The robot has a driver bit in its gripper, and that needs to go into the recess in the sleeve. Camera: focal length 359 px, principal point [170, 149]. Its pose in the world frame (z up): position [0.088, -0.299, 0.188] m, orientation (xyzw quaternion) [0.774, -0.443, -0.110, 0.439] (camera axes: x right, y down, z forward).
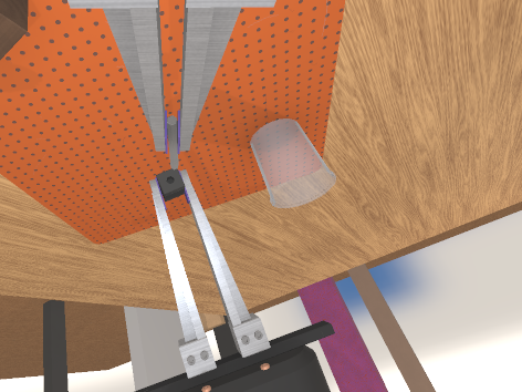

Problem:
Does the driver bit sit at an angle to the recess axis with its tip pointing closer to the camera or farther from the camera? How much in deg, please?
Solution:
1 deg closer

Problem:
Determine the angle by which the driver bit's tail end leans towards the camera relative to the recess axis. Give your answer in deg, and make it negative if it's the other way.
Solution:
-1

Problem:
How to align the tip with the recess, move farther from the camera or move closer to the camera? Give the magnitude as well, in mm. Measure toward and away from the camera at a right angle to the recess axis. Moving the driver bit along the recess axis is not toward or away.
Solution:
1.4 mm closer

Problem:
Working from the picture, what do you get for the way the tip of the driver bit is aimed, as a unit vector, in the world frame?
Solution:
[-0.72, -0.65, -0.26]

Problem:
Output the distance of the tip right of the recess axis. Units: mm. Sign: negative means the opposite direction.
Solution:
2.9

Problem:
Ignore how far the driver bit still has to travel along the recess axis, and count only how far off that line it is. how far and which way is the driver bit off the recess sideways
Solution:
2.9 mm right

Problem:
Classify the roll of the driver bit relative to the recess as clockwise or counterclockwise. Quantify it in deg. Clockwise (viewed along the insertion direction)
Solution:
Hard to tell from this view: probably between 22 deg clockwise and 13 deg counterclockwise. A closer look or another angle would help.

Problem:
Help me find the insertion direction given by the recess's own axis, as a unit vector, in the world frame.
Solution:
[-0.72, -0.64, -0.28]

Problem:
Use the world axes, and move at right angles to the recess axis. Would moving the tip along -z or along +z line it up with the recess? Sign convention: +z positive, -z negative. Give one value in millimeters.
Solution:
0.8

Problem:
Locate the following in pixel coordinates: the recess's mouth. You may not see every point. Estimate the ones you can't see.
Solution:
[170, 180]

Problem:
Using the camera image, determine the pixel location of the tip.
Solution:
[174, 166]

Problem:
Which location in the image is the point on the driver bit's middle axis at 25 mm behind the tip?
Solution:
[173, 149]

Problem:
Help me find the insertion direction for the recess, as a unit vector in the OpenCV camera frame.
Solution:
[0.02, 0.34, 0.94]

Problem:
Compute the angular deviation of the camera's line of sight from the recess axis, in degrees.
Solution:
15

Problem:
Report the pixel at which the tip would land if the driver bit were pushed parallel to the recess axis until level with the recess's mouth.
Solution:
[174, 177]
